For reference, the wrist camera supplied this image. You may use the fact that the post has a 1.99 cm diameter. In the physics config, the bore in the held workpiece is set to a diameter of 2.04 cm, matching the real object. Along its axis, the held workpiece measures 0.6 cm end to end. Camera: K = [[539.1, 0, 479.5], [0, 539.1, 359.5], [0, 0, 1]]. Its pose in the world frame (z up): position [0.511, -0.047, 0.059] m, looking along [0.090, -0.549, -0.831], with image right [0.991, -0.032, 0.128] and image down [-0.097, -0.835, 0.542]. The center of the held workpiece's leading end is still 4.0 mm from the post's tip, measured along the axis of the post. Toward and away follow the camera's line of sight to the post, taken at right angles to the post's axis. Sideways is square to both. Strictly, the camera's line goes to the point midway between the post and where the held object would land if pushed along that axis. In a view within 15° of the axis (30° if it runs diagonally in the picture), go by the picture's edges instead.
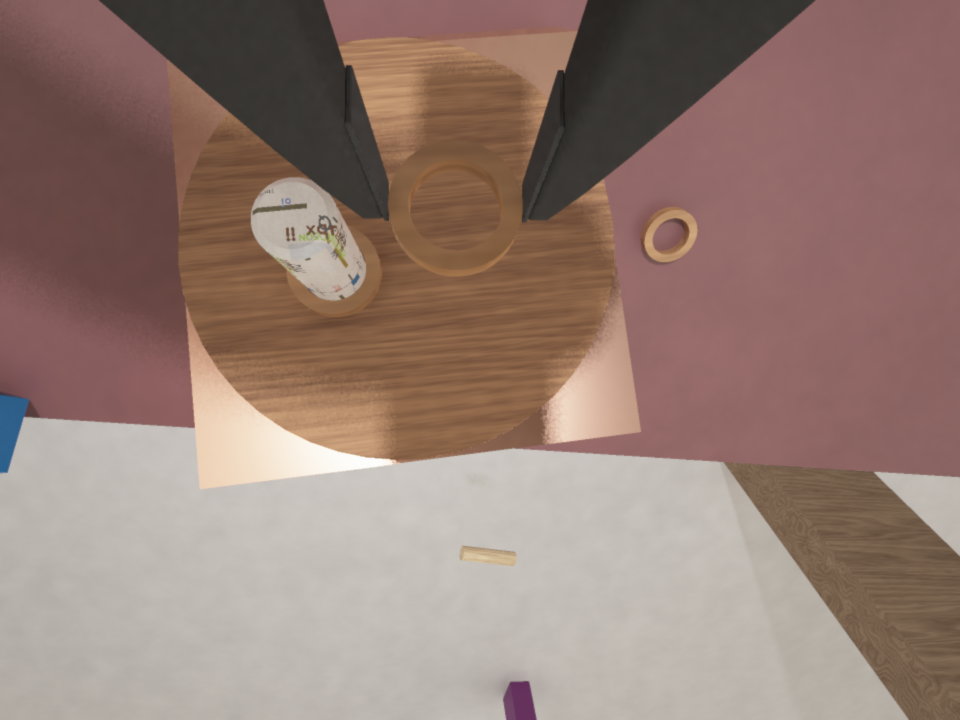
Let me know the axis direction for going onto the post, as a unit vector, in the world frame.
[0.01, -0.62, -0.78]
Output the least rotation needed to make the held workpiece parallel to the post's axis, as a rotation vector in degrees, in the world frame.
[0, 0, 0]
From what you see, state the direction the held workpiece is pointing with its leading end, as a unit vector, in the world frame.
[0.01, -0.63, -0.78]
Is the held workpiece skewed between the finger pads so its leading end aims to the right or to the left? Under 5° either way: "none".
none
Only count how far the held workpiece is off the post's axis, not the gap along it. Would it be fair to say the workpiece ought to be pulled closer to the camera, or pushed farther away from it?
pushed
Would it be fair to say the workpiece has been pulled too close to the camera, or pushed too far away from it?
pulled
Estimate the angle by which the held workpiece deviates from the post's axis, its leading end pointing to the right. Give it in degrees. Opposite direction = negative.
0
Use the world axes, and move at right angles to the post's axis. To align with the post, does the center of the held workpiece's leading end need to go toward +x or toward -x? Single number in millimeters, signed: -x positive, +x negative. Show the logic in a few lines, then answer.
Move to the right ≈ -34.8 mm, along [0.97, 0.20, -0.14]
Move further from the camera ≈ 13.0 mm, along [-0.24, 0.76, -0.61]
x: -34.8 × 0.97 + 13.0 × -0.24 = -36.9 mm
Answer: 36.9
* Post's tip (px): (292, 215)
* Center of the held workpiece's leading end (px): (455, 213)
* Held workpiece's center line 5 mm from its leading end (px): (455, 205)
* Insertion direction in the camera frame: [-0.07, 0.09, 0.99]
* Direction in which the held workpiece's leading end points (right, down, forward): [-0.07, 0.10, 0.99]
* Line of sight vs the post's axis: 25°
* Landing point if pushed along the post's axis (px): (455, 220)
